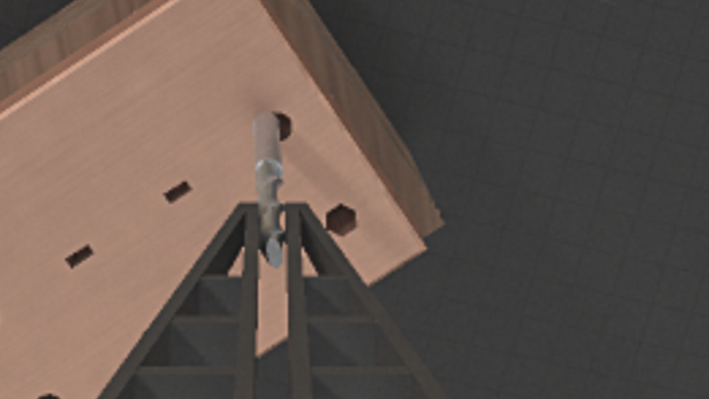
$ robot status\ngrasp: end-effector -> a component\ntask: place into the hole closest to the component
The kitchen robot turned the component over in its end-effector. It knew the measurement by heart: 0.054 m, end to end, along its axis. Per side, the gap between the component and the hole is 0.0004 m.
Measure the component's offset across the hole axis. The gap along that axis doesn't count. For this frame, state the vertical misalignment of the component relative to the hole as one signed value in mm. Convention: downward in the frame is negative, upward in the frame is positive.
+1.0 mm
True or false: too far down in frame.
False
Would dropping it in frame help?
Yes
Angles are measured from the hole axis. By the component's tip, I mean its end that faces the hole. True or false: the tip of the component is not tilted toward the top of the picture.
False
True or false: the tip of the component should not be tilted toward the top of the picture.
True
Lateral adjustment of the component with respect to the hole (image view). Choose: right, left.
Right
